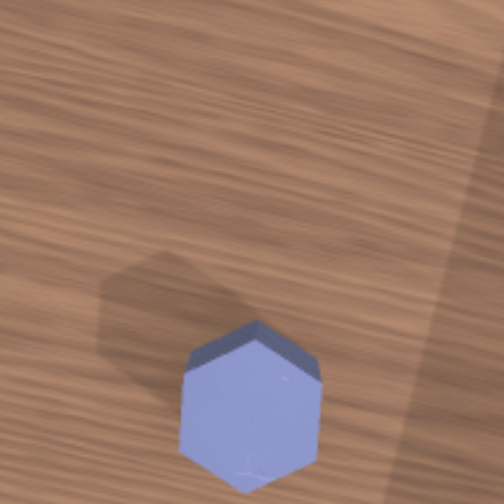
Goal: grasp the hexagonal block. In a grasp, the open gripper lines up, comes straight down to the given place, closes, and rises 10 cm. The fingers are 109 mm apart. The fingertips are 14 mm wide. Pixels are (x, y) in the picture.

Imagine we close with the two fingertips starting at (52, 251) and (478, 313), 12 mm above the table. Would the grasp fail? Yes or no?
Yes
